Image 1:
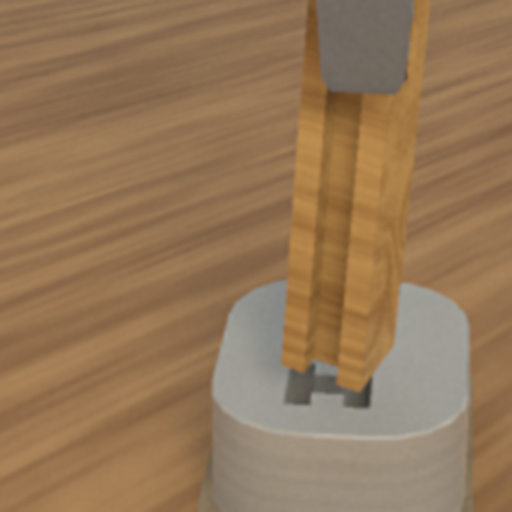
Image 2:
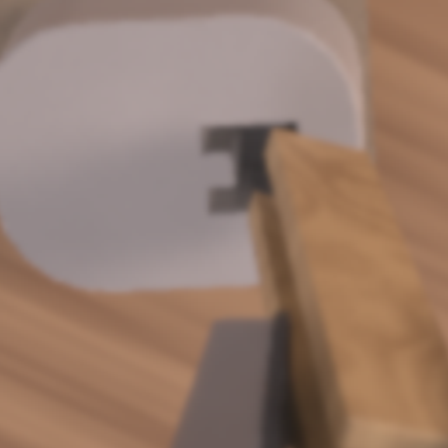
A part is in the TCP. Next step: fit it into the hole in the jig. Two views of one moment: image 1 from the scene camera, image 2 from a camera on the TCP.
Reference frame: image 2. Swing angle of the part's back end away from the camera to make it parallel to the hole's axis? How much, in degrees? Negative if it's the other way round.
5
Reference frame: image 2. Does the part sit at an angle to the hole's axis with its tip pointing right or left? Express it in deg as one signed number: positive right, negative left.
-7
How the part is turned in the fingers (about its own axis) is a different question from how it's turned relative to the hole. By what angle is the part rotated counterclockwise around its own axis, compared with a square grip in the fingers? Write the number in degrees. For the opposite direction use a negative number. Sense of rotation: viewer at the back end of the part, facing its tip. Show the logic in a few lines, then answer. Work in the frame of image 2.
Across its tip, its midline runs from (259,172) to (352,194)
Square in the fingers, that would run from (258,186) to (355,180)
So it's rolled about 17° clockwise
So: -17
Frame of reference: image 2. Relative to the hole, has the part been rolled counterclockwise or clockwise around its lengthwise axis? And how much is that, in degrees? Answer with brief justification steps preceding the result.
Across its tip, its midline runs from (259,172) to (352,194)
Matched to the hole, that would run from (258,188) to (355,178)
So it's rolled about 20° clockwise
So: 20° clockwise
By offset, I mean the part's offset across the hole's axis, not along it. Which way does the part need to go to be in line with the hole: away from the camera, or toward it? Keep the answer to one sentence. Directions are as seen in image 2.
It needs to go away from the camera.
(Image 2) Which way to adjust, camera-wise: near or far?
Far.
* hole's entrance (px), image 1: (329,384)
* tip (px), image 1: (337,357)
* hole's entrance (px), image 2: (253,169)
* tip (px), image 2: (306,183)
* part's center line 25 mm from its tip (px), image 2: (334,280)
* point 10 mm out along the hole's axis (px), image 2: (246,209)
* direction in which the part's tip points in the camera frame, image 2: [-0.11, -0.45, 0.89]
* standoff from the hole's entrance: 7.2 mm
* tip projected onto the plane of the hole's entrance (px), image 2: (309,155)
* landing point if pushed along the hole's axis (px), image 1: (336,410)
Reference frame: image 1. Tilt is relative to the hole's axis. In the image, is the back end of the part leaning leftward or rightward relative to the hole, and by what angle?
Rightward, 3°
